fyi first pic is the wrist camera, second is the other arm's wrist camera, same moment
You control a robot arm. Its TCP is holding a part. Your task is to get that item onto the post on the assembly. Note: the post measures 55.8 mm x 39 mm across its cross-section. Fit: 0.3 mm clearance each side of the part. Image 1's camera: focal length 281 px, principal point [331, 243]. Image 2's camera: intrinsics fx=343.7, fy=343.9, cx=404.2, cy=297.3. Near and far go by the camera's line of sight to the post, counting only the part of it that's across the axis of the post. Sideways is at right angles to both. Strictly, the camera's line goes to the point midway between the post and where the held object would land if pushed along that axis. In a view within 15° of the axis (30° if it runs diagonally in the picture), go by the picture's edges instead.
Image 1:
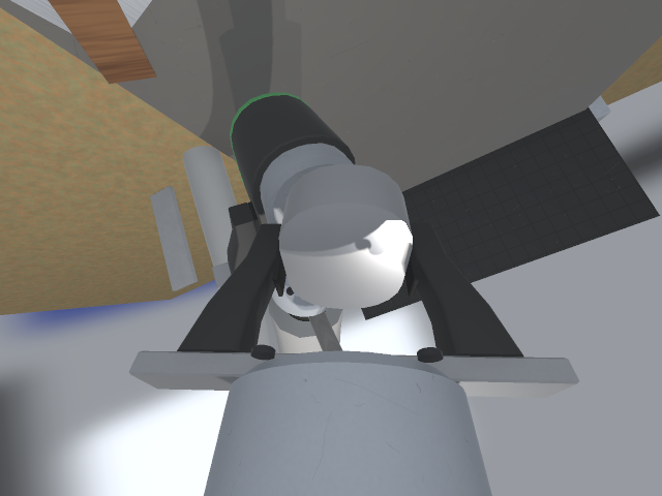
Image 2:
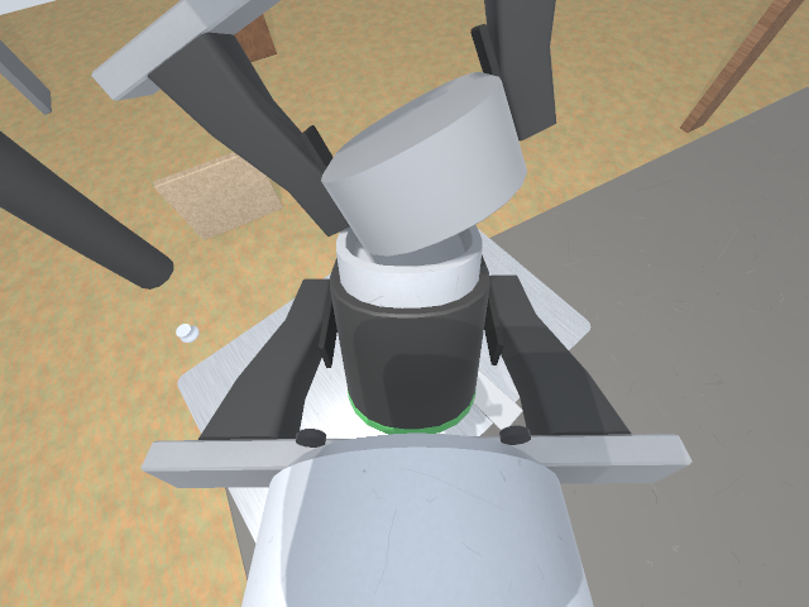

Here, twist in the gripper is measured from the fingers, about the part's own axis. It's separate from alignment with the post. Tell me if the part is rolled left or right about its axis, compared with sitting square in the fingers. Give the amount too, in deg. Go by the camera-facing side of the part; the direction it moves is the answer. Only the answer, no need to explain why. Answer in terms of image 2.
0 degrees
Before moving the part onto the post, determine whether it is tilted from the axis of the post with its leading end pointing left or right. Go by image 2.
right
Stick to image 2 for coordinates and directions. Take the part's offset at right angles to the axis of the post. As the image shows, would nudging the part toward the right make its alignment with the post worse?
Yes
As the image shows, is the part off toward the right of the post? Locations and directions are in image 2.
Yes
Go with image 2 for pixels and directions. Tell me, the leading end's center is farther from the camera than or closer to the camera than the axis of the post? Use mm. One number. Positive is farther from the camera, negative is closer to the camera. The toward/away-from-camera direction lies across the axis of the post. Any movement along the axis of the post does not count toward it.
-0.2
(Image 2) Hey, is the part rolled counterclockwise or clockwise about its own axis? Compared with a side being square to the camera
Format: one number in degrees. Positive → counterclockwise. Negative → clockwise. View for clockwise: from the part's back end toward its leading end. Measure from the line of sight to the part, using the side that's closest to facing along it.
-3
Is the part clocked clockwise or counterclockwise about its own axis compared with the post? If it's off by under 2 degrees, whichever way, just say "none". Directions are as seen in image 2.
none
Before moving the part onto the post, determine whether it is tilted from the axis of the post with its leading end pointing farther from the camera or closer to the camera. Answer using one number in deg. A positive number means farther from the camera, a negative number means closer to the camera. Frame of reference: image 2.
3
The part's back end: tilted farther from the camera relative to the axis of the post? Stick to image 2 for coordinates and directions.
no
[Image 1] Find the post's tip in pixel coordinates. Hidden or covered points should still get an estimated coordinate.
[318, 218]
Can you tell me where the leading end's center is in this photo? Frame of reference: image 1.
[344, 229]
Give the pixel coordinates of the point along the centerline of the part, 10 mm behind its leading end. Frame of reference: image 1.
[344, 248]
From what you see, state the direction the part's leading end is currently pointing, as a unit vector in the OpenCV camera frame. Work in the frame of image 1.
[0.03, -0.75, 0.66]
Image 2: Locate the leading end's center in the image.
[435, 190]
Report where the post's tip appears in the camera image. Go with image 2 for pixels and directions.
[408, 225]
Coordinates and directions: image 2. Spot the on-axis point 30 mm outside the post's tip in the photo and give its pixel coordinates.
[406, 108]
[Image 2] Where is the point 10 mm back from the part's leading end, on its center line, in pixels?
[419, 156]
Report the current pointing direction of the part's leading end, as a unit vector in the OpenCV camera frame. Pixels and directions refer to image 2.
[0.45, 0.72, 0.53]
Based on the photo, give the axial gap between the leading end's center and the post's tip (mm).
10.1
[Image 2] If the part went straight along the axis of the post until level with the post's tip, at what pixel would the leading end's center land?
[434, 225]
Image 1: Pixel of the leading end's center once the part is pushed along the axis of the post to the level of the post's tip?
[334, 214]
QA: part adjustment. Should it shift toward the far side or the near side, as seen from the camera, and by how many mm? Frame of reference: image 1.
Near side, 3.2 mm
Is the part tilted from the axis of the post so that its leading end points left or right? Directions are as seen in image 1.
right
